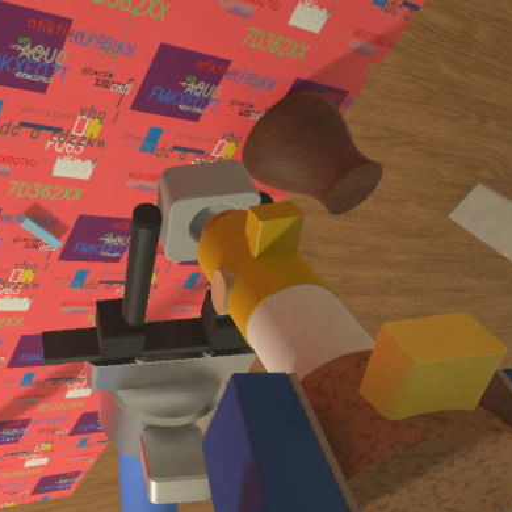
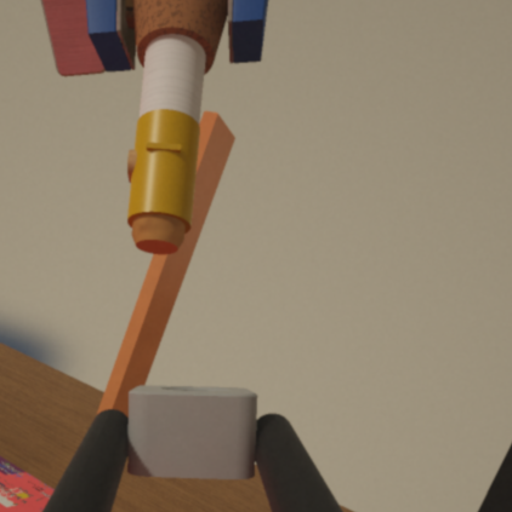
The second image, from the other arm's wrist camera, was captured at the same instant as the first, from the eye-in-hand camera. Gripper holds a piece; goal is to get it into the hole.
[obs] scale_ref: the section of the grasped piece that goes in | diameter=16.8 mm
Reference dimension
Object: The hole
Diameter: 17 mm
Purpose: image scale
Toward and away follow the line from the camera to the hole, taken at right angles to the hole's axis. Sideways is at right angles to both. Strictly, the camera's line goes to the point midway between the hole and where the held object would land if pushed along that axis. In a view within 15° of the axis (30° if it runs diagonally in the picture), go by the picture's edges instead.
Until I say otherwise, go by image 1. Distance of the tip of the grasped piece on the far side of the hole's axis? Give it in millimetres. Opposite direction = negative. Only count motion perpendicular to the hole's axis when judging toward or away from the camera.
-34.7

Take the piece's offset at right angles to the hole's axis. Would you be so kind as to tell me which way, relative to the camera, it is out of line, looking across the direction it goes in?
Toward the camera

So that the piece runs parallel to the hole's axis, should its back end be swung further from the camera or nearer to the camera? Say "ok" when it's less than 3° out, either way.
Further

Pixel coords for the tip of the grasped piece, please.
(226, 231)

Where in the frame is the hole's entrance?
(215, 224)

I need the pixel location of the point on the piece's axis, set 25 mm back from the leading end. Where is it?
(264, 284)

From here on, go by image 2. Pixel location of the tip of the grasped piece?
(156, 247)

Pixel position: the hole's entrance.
(195, 388)

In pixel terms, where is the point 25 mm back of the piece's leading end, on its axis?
(164, 170)

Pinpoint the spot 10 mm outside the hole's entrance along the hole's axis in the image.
(196, 350)

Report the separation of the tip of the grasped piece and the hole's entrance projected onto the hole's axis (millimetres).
43.0

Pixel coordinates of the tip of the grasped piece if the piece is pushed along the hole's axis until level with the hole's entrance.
(154, 382)

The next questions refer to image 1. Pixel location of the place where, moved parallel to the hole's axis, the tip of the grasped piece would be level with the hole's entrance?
(188, 148)

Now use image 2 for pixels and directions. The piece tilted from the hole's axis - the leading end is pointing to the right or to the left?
Left

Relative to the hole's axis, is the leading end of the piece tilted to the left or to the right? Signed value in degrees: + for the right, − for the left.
-4
